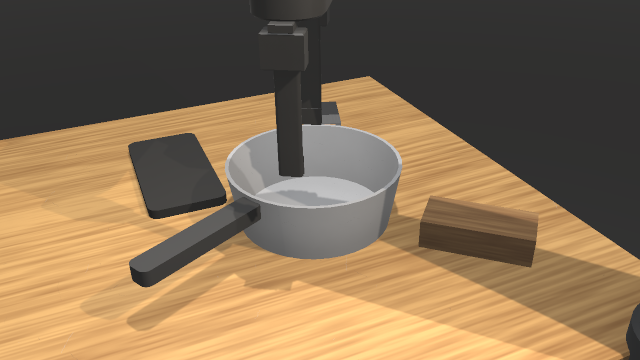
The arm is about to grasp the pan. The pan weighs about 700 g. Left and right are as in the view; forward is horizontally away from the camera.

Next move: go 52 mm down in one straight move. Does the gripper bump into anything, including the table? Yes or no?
No
